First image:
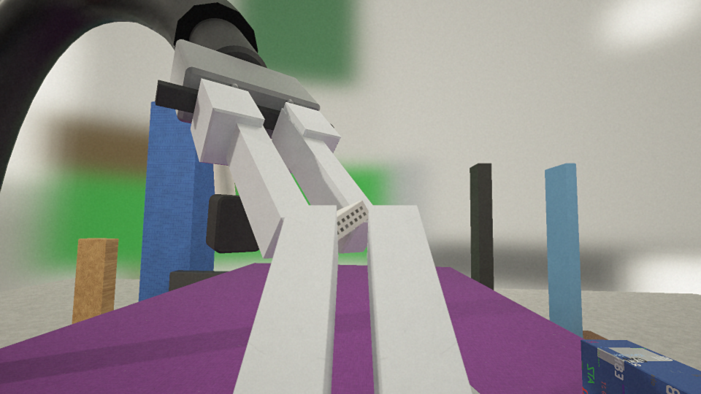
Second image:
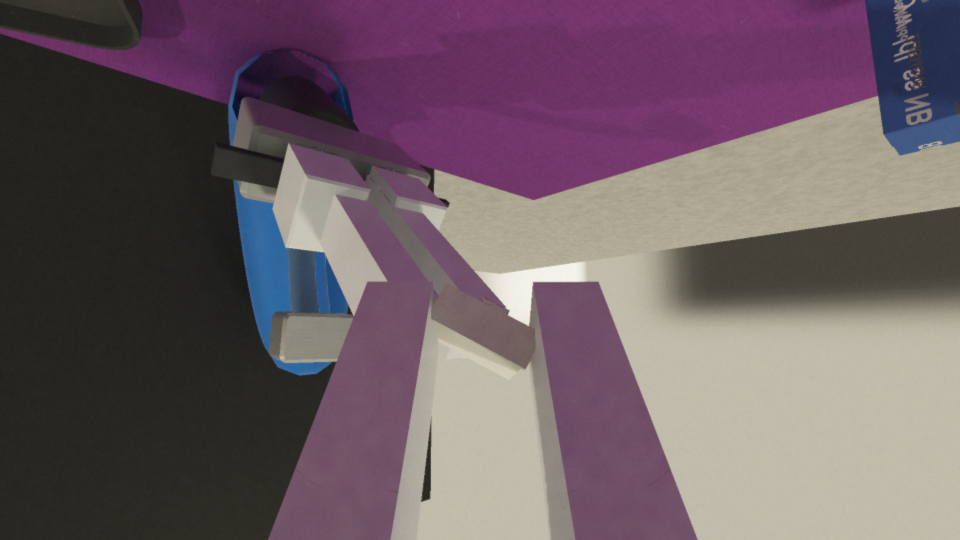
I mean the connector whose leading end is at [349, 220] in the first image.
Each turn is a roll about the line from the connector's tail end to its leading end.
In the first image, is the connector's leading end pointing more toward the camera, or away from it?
Toward
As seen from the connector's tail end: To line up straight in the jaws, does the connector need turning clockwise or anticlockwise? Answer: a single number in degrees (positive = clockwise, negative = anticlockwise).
-28
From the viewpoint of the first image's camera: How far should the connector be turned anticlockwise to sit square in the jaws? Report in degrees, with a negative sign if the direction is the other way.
-28
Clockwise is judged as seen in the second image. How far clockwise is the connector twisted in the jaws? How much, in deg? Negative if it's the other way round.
28
